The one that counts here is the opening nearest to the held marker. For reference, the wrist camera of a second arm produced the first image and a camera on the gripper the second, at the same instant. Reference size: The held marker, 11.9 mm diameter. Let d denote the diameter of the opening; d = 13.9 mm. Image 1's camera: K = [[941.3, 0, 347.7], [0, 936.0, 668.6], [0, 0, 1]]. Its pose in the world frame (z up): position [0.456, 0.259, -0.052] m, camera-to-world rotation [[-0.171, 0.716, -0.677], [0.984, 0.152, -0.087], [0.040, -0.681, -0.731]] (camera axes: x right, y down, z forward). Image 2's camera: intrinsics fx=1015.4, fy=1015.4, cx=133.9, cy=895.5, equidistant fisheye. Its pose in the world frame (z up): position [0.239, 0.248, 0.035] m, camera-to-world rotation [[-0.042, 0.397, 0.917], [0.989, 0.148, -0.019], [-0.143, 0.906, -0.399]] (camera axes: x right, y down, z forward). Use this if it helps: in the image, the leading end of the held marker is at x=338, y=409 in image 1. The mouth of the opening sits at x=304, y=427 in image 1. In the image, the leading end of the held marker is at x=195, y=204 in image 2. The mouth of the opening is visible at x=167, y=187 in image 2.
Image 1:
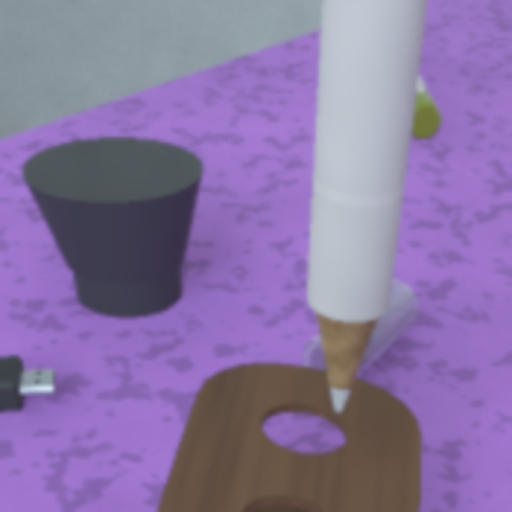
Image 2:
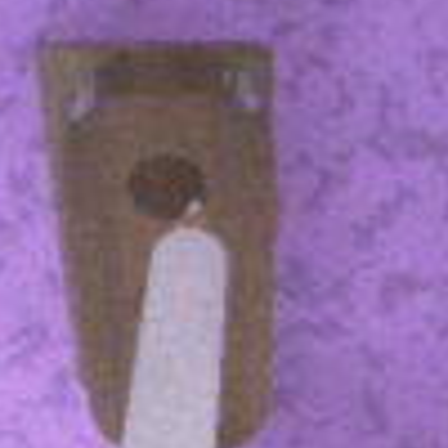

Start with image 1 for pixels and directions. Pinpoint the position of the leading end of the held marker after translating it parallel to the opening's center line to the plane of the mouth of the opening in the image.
x=333, y=436
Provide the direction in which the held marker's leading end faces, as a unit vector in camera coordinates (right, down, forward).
[-0.08, 0.64, 0.76]
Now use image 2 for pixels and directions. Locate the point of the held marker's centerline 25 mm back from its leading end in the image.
x=187, y=279
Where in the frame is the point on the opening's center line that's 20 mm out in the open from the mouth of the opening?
x=168, y=238
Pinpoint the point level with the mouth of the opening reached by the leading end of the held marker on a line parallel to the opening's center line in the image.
x=194, y=192
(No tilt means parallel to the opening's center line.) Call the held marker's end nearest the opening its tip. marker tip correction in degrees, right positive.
-5
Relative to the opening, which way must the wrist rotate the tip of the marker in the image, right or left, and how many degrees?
Left, 5 degrees
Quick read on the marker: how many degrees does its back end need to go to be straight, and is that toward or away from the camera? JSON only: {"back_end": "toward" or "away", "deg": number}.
{"back_end": "toward", "deg": 3}
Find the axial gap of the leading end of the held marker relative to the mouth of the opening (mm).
5.2
